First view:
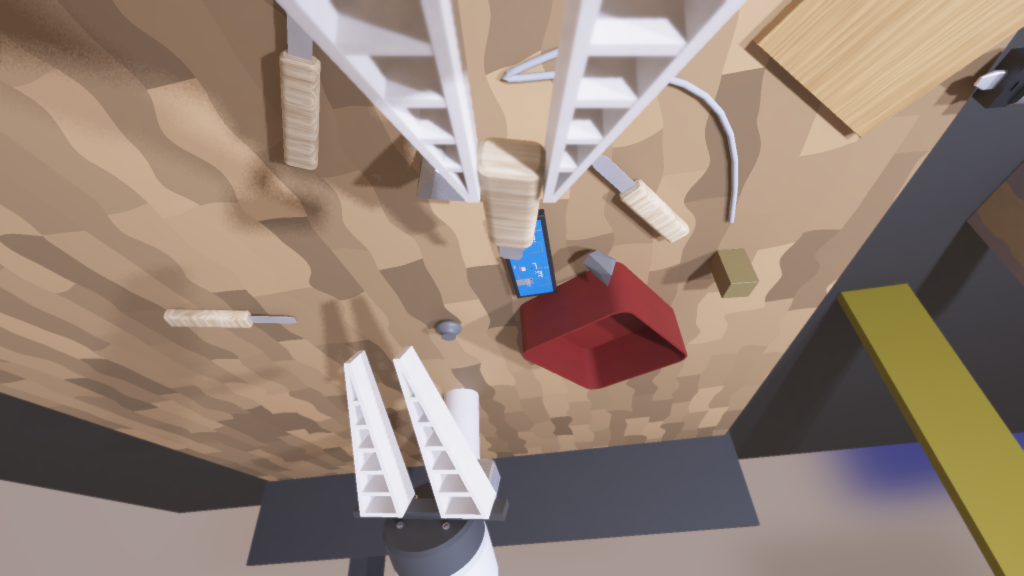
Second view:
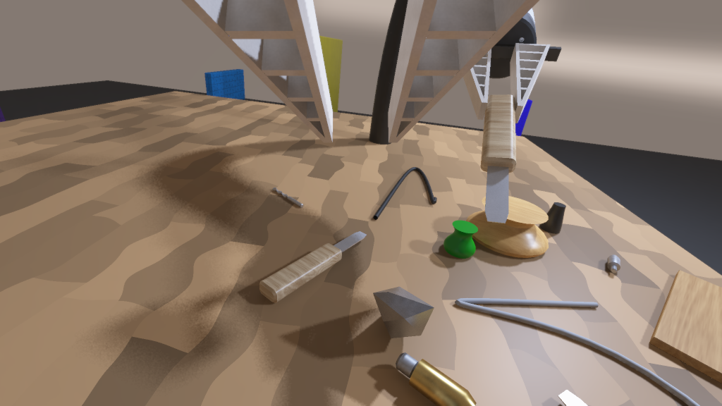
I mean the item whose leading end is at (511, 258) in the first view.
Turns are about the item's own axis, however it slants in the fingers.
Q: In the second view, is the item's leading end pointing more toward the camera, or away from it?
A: toward
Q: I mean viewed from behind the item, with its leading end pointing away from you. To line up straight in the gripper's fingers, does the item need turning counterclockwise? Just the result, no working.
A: yes
